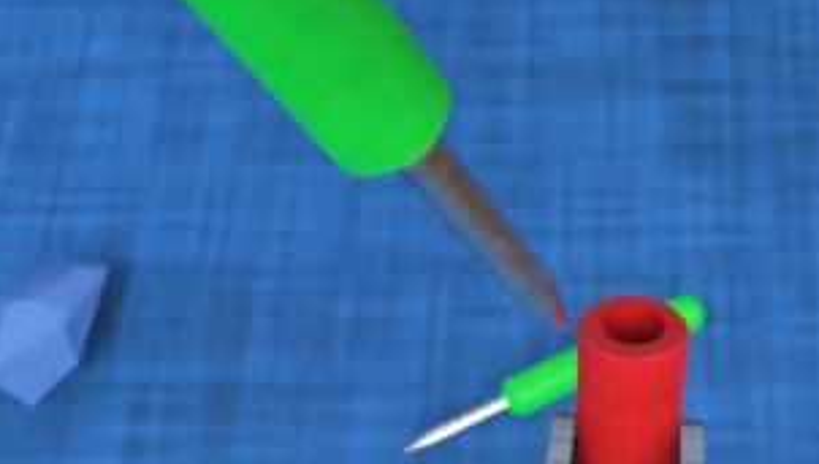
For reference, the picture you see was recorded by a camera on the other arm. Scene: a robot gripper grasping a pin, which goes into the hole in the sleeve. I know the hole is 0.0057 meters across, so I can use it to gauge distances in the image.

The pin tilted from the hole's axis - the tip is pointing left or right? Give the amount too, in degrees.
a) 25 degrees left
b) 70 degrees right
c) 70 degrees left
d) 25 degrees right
d
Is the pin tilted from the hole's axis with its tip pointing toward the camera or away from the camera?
Away
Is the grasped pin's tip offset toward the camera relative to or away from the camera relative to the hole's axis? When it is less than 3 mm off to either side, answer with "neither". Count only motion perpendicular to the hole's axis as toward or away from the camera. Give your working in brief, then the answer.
Tip at (566, 327), hole at (633, 325)
Gap along the axis ≈ 3.3 mm
Pushed straight in, it lands at (565, 358)
Its miss has a component of 35.4 px toward the camera
Scale that way ≈ 6.99 px/mm
Offset = 35.4 / 6.99 = 5.1 mm
Final answer: Toward
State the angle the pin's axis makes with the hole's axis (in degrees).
32 degrees
